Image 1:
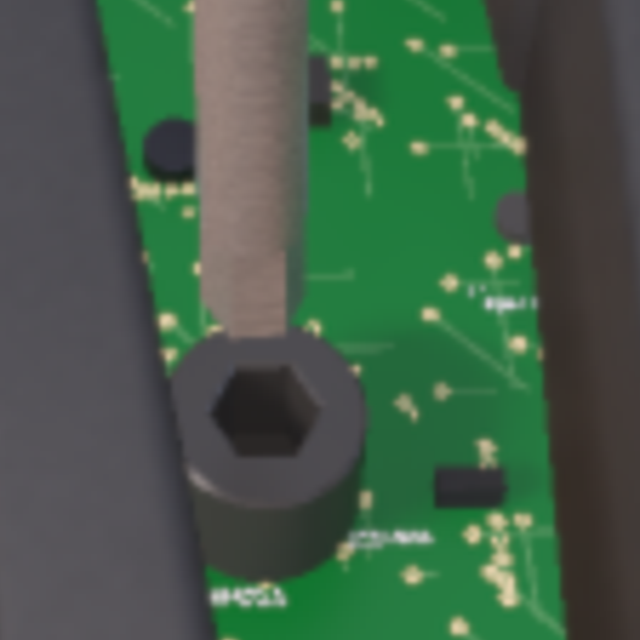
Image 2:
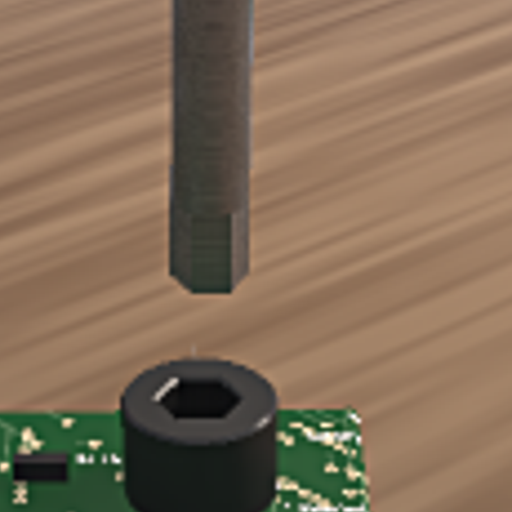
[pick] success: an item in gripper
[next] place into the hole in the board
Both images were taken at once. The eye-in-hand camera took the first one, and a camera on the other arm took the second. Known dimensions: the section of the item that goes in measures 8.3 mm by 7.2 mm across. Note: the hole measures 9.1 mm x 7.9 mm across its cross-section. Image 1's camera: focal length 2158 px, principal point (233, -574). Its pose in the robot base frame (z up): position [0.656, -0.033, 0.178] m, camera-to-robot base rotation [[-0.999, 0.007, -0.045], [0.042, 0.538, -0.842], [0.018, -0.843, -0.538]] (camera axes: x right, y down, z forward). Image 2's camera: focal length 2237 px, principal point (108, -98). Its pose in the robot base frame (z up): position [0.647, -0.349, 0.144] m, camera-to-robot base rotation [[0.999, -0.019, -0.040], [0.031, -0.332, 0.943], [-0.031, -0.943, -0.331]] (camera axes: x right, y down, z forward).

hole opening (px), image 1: (265, 407)
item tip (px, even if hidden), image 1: (253, 302)
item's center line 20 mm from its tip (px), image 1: (252, 121)
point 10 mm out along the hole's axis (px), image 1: (268, 333)
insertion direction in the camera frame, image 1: [-0.02, 0.84, 0.54]
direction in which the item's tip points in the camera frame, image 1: [0.01, 0.87, 0.49]
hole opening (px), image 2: (199, 397)
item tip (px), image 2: (208, 278)
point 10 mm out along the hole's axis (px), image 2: (197, 315)
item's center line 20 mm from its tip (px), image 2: (211, 110)
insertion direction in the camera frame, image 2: [0.03, 0.94, 0.33]
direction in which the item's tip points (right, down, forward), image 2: [0.01, 0.92, 0.39]
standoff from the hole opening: 14.3 mm
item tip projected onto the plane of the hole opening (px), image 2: (211, 396)
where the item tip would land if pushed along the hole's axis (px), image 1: (250, 410)
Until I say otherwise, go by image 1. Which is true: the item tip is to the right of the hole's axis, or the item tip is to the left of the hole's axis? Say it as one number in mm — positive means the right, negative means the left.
-1.3
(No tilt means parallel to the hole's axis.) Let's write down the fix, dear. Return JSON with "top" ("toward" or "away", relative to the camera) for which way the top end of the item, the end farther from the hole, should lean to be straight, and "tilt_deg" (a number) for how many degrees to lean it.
{"top": "toward", "tilt_deg": 3}
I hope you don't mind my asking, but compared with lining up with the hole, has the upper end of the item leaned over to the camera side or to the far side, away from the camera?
Far side
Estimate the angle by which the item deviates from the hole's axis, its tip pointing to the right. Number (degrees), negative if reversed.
2
